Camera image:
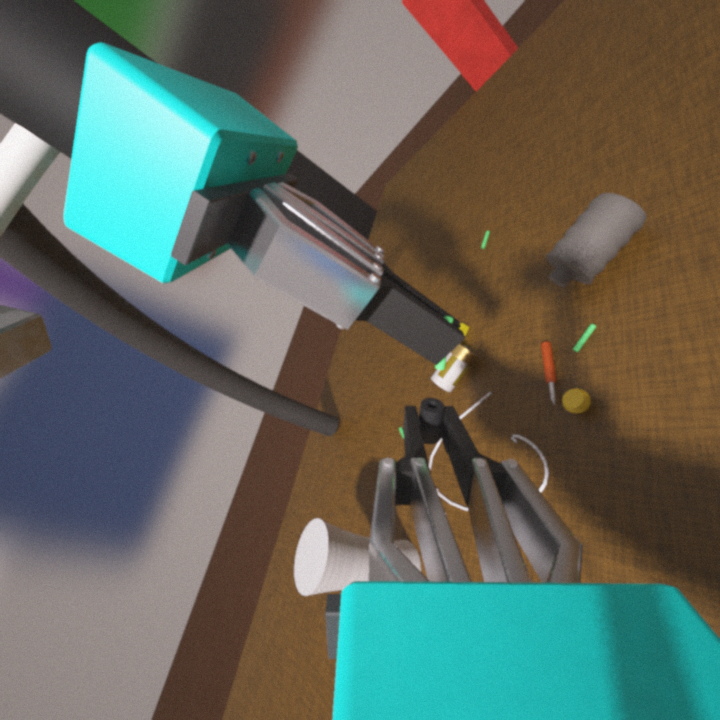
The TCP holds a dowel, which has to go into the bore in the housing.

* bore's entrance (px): (432, 404)
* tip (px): (440, 367)
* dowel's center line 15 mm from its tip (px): (443, 344)
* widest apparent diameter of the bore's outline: 10 px
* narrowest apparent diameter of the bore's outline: 6 px
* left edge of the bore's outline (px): (427, 403)
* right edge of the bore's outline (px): (437, 405)
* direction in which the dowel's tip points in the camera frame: [-0.01, 0.85, 0.52]
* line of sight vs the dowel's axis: 57.1 degrees
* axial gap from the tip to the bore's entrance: 28 mm
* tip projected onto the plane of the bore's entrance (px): (434, 405)
